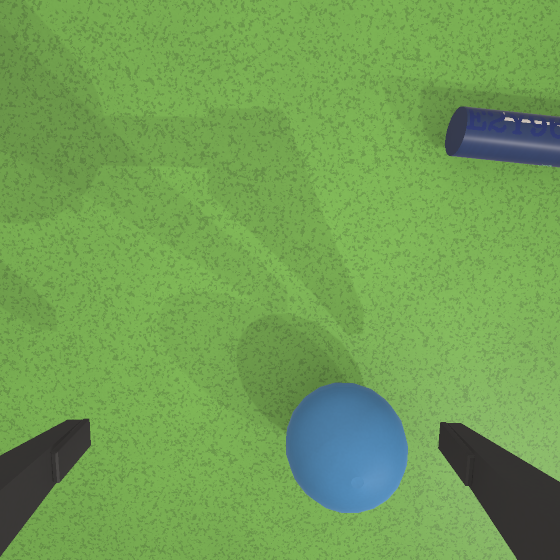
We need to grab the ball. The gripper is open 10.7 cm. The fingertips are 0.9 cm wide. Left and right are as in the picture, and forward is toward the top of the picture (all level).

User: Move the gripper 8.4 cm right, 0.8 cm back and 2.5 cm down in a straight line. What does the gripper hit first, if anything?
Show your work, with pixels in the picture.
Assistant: Path of the gripper's tip: [265, 433] to [492, 417]
Height above the table: 3.5 cm to 1.0 cm
After 6.4 cm, a finger hits the ball at [287, 438].
Answer: The ball
